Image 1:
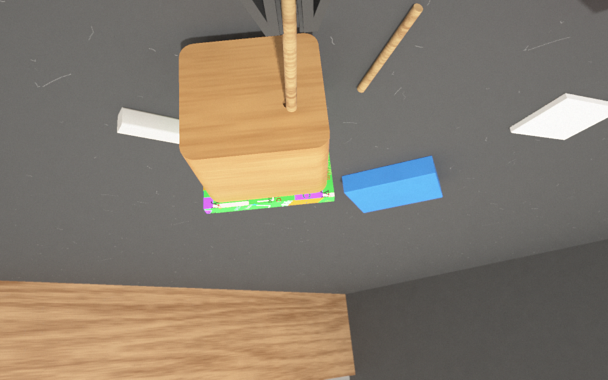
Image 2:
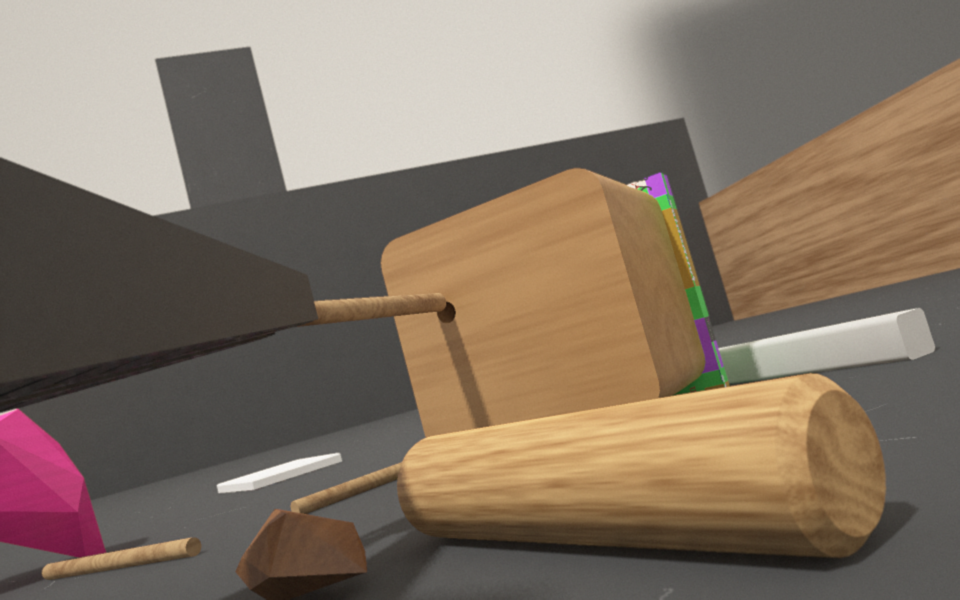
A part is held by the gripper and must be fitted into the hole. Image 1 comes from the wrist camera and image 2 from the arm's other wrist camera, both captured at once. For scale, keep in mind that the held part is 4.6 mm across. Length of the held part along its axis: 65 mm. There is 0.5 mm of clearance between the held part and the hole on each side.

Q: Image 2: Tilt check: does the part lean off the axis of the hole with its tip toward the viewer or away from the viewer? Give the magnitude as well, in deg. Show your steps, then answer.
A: Tip at (438, 302)
30 mm back along its center line: (361, 309)
If it were straight, that would be at (365, 307)
The difference has a component of 4.3 px away from the viewer
At about 3.78 px/mm, that's 4.3 / 3.78 = 1.1 mm
Its back end leans asin(1.1 / 30) = 2° that way, so its tip points toward the viewer
=> 2° toward
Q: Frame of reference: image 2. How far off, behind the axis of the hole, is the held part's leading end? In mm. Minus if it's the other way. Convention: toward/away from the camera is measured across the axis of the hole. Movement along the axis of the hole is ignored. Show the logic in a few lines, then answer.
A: Image 2: tip at (438, 302), hole at (446, 312)
Image 1: tip at (291, 107), hole at (289, 102)
Let g be the gap along the axis, d the offset away from image 2's camera, and s the offset downward in image 2
s ≈ -2.7 mm
In image 2 it looks 1.7 mm out along the axis: 0.51 g + 0.86 d + 0.01 s = 1.7
In image 1 it looks -1.9 mm out along the axis: 0.52 g - 0.18 d + 0.83 s = -1.9
Solving: g = 1.1 mm, d = 1.3 mm
=> 1.3
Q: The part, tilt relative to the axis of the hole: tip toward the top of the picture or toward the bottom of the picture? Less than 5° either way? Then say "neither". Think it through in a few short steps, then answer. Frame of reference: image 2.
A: Tip at (438, 302)
30 mm back along its center line: (361, 309)
If it were straight, that would be at (365, 307)
The difference has a component of 1.1 px toward the bottom of the picture
At about 4.68 px/mm, that's 1.1 / 4.68 = 0.2 mm
Its back end leans asin(0.2 / 30) = 0° that way
=> neither
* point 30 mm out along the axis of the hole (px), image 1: (284, 59)
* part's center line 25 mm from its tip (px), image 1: (290, 71)
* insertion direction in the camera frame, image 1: [0.02, 0.33, 0.94]
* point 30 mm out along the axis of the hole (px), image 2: (375, 319)
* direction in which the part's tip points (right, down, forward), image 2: [0.50, -0.06, 0.87]
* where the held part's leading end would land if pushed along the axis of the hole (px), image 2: (440, 302)
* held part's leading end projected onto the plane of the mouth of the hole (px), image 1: (291, 108)
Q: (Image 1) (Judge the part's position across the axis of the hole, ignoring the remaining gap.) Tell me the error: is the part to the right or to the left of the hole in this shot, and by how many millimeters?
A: To the right, 0.8 millimeters
